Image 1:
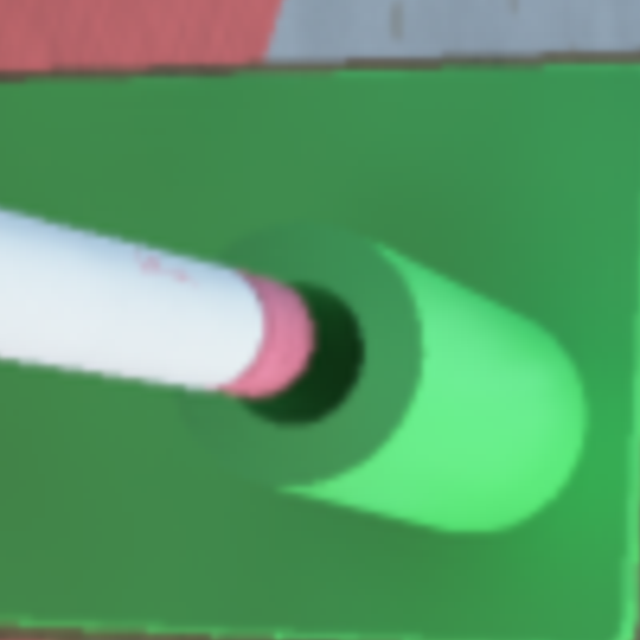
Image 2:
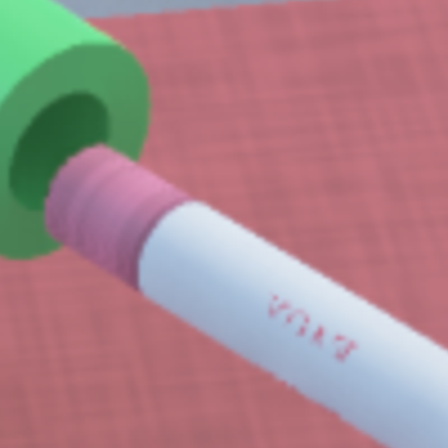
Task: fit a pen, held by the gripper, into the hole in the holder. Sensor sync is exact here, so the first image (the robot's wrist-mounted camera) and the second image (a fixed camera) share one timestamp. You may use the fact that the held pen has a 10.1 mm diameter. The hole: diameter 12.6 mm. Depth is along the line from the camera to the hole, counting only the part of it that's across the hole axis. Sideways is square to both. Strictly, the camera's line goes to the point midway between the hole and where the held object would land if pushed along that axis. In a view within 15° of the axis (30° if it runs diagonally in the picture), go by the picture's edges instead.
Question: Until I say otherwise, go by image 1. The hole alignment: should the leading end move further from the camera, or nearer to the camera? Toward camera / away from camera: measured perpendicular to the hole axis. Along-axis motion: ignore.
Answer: nearer

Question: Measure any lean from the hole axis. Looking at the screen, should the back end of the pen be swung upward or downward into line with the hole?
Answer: upward

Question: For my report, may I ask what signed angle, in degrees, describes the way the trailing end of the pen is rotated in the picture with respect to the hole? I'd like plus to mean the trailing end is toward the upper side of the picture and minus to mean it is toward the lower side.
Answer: -3.0°
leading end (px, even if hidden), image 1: (258, 337)
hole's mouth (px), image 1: (294, 354)
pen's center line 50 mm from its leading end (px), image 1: (27, 290)
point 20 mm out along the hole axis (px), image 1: (215, 325)
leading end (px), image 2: (76, 190)
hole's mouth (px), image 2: (59, 151)
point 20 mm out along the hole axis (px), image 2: (201, 247)
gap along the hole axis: 3.5 mm
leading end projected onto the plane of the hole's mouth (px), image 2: (51, 173)
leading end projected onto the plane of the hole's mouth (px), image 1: (271, 342)

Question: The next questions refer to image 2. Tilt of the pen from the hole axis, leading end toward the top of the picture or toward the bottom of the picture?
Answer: down
